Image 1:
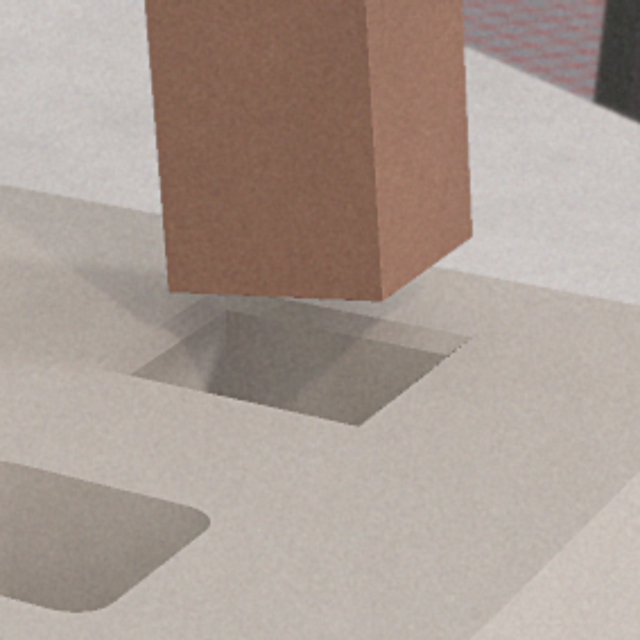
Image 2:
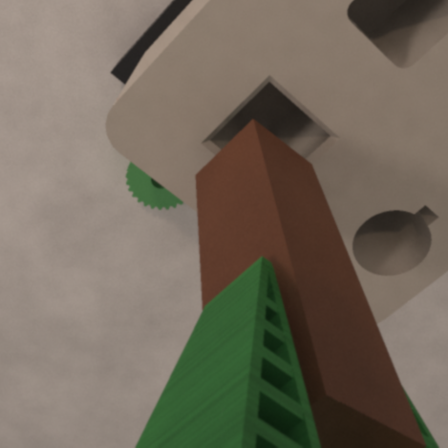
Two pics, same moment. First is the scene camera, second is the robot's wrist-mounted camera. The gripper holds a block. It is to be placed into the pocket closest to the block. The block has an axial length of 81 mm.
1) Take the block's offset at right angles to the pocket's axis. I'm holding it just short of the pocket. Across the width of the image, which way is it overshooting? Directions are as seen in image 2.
To the left.
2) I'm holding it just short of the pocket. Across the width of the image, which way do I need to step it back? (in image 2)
To the right.
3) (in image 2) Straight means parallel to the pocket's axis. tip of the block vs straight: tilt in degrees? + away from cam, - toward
-7°
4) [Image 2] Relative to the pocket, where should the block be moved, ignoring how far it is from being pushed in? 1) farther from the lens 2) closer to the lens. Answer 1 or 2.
2
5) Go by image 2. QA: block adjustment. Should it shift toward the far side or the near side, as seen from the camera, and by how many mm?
Near side, 5 mm
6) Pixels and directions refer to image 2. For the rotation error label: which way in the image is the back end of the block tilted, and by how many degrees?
Right, 6°
